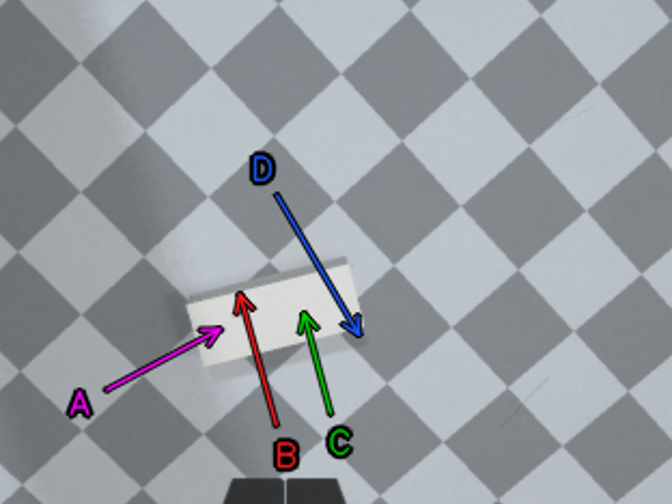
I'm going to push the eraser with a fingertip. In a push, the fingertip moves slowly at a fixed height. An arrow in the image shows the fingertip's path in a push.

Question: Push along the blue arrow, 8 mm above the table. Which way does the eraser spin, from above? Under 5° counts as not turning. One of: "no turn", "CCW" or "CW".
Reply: CW
